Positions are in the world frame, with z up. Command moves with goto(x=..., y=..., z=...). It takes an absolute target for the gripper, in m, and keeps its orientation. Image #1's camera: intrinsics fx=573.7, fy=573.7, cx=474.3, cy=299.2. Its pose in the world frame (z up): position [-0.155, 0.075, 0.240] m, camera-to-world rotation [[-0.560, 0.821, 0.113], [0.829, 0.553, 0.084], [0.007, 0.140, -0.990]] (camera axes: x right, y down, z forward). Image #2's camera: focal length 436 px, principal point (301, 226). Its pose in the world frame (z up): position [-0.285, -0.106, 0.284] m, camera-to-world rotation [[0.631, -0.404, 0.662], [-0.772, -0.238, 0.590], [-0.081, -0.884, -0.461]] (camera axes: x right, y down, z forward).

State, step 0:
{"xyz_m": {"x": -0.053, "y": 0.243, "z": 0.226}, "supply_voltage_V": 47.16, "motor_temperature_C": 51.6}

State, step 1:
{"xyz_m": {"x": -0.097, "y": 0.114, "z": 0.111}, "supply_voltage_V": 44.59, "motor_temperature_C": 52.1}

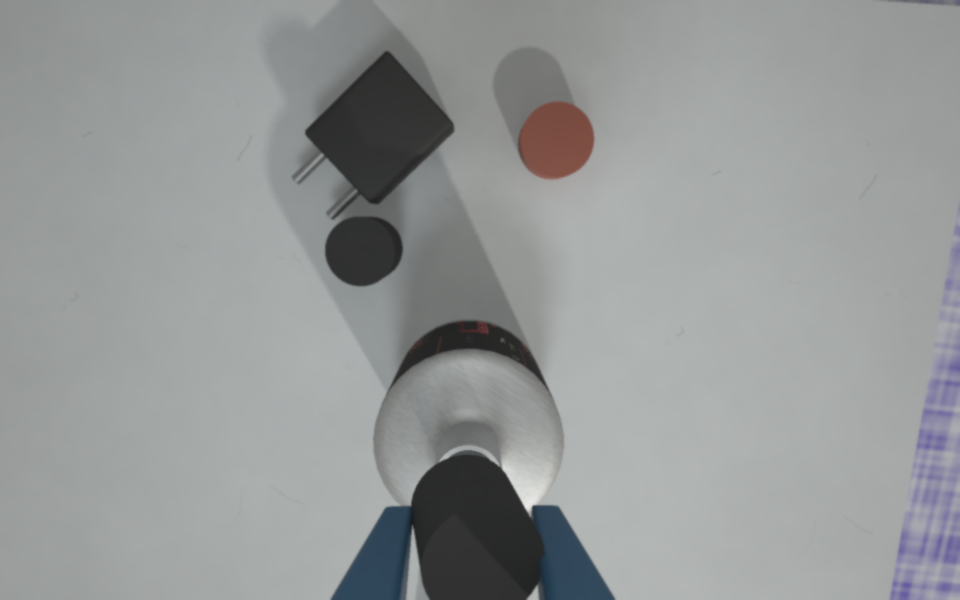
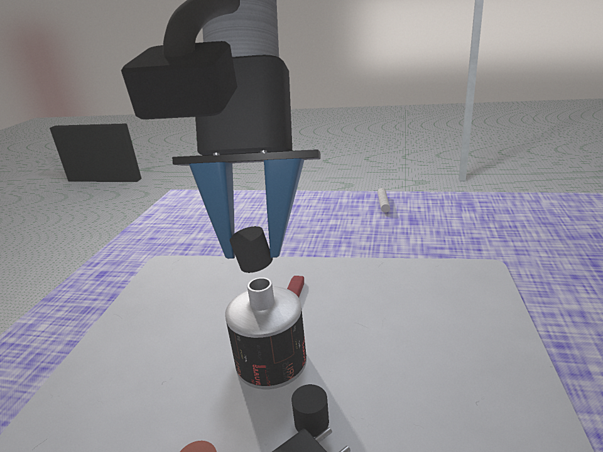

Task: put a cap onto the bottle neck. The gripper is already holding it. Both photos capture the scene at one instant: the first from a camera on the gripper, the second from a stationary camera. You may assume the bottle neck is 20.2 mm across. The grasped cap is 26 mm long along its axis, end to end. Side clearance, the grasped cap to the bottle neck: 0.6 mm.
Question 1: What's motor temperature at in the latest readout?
52.1 C
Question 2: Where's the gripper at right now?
{"x": -0.097, "y": 0.114, "z": 0.111}
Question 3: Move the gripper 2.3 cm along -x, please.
goto(x=-0.120, y=0.114, z=0.111)
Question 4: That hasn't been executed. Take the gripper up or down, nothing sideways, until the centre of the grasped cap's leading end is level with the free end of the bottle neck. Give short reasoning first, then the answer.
Now at {"x": -0.097, "y": 0.114, "z": 0.111}
Move by {"x": 0.000, "y": 0.000, "z": -0.022}
x: -0.097 + 0.000 = -0.097
y: 0.114 + 0.000 = 0.114
z: 0.111 - 0.022 = 0.089
Final answer: goto(x=-0.097, y=0.114, z=0.089)
